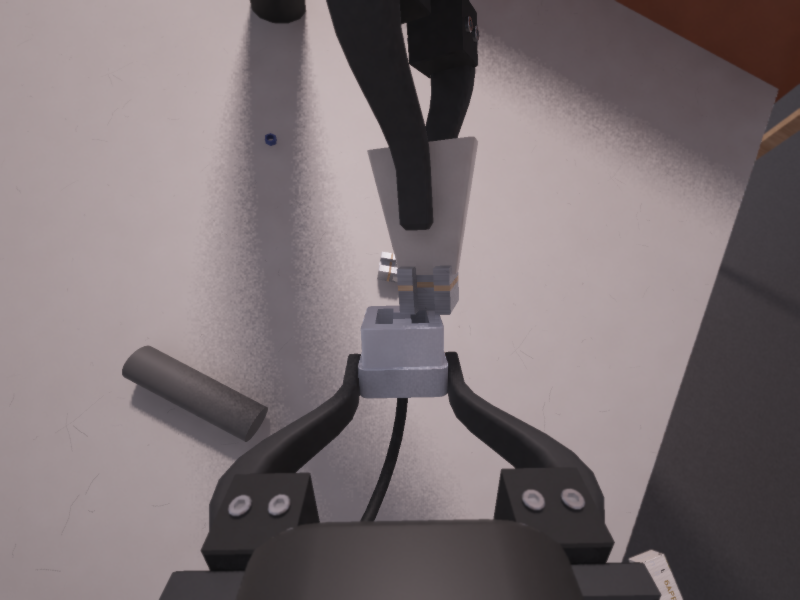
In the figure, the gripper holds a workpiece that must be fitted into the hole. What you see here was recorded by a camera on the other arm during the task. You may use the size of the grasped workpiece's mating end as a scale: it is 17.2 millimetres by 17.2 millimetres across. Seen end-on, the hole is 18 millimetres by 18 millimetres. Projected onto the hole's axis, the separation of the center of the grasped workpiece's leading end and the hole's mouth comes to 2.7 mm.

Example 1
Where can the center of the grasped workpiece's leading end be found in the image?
(430, 307)
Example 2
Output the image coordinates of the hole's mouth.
(401, 315)
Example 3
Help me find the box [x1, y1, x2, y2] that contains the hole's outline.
[375, 308, 428, 323]
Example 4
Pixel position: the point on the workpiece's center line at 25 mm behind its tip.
(427, 235)
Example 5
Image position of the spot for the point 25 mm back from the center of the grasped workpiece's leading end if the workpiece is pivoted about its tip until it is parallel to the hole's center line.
(430, 235)
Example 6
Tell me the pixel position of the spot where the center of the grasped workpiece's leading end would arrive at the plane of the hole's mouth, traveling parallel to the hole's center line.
(430, 315)
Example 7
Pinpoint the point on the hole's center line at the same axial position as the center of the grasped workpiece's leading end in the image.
(401, 308)
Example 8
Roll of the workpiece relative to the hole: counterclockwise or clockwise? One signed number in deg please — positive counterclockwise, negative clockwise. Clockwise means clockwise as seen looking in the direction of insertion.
-17.8
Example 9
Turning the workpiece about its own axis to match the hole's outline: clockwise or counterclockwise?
counterclockwise
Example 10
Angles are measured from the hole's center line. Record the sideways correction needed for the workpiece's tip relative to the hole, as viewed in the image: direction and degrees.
Left, 2.8°
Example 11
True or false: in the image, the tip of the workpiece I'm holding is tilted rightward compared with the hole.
True
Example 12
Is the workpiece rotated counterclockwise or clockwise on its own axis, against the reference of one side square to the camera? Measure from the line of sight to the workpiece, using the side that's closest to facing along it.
clockwise
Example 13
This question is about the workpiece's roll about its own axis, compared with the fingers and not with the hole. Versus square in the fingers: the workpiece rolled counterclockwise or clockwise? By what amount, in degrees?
counterclockwise, 9.6 deg
